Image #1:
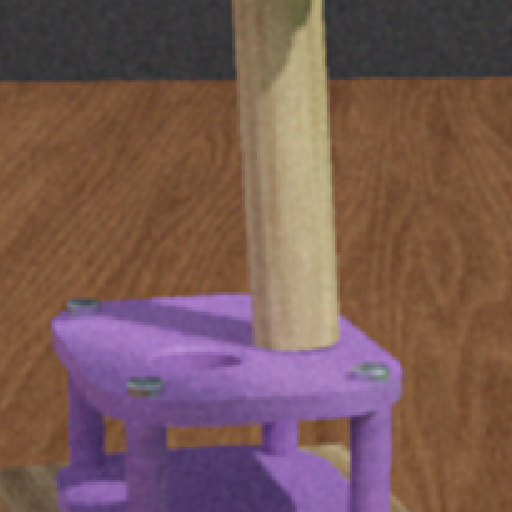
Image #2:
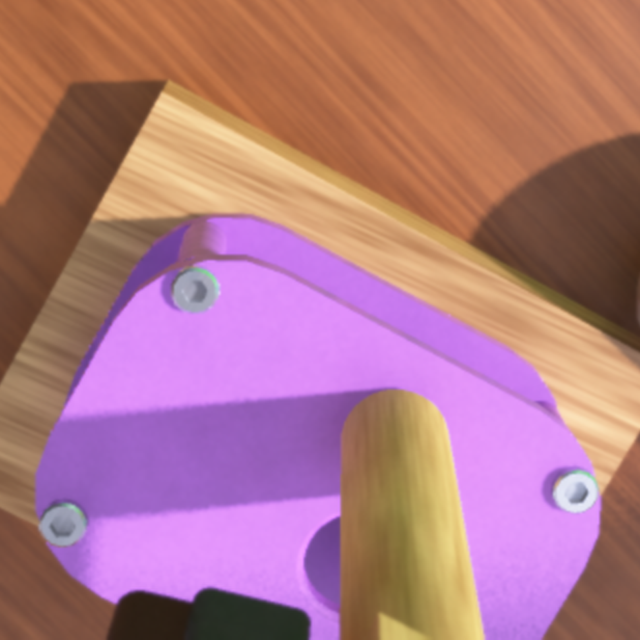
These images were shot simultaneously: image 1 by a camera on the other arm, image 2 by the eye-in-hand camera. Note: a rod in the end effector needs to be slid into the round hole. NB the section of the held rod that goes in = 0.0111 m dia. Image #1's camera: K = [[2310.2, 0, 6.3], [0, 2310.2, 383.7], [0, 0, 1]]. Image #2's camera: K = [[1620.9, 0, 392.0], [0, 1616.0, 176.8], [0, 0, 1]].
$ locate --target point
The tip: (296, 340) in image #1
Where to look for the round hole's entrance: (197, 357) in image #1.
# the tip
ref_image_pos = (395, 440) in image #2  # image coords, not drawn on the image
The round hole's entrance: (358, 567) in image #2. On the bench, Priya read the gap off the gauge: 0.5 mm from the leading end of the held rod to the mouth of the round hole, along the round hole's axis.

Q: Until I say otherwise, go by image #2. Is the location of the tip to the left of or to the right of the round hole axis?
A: Right

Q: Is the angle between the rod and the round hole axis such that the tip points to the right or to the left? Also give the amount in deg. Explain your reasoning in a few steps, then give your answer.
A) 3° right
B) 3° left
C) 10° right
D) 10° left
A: Tip at (395, 440)
30 mm back along its center line: (405, 569)
If it were straight, that would be at (421, 556)
The difference has a component of 17.9 px to the left
At about 11.86 px/mm, that's 17.9 / 11.86 = 1.5 mm
Its tail end leans asin(1.5 / 30) = 3° that way, so its tip points to the right
Answer: A

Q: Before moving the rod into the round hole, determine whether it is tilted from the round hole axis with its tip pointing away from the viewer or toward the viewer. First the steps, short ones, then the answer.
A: If it were straight, the rod would be seen about 19° from end-on
It's seen about 21° from end-on
Its tail end leans 21 - 19 = 2° away from the viewer, so its tip points toward the viewer
Answer: Toward

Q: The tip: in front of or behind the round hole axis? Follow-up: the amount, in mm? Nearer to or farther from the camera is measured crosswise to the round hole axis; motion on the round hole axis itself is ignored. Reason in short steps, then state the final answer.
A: Image #2: tip at (395, 440), round hole at (358, 567)
Image #1: tip at (296, 340), round hole at (197, 357)
Let g be the gap along the axis, d the offset away from image #2's camera, and s the offset to the right in image #2
s ≈ 5.9 mm
In image #2 it looks -12.1 mm out along the axis: 0.4 g + 0.92 d - 0.04 s = -12.1
In image #1 it looks 2.0 mm out along the axis: 0.97 g - 0.19 d - 0.15 s = 2.0
Solving: g = 0.4 mm, d = -13.1 mm
Answer: 13.1 mm in front
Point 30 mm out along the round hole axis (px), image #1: (194, 122)
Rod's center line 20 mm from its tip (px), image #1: (287, 187)
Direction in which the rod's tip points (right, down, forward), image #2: [-0.03, -0.20, 0.98]
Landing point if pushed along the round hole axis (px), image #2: (394, 438)
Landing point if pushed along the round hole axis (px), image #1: (296, 343)
